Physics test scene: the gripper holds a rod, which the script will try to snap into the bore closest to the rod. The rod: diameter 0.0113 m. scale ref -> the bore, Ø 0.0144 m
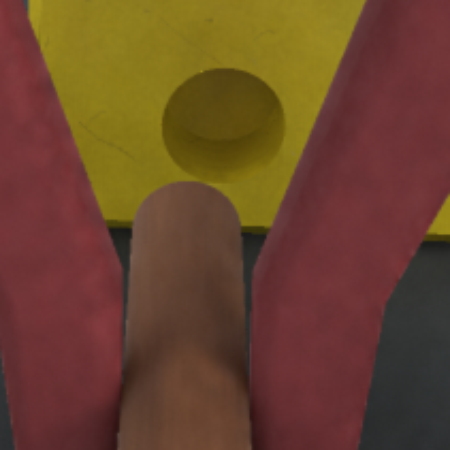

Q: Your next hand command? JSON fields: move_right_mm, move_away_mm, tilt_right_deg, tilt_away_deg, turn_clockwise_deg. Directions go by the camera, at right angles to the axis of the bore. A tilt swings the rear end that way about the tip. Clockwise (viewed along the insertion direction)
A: {"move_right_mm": 4.1, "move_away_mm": 0.2, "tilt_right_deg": 0, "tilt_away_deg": 0, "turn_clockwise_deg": 0}
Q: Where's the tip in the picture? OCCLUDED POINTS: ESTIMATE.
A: [186, 227]
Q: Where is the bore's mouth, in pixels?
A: [223, 126]
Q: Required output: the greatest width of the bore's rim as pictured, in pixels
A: 124 px
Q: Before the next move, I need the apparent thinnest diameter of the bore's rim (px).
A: 115 px
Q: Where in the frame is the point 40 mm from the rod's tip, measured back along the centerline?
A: [184, 398]
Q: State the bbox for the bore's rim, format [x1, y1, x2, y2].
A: [161, 68, 285, 183]
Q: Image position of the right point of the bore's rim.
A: [285, 125]
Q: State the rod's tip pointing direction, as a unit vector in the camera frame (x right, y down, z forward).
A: [0.12, -0.42, 0.90]
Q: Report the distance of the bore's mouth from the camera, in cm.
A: 27.0 cm
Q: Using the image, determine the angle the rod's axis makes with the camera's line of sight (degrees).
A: 22 degrees
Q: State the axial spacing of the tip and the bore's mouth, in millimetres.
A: 31.3 mm
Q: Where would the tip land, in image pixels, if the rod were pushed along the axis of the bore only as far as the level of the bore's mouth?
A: [187, 125]
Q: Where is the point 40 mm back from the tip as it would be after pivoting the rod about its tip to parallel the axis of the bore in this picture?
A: [184, 398]
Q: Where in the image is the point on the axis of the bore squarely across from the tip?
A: [226, 228]
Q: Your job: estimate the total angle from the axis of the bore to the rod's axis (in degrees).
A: 0 degrees
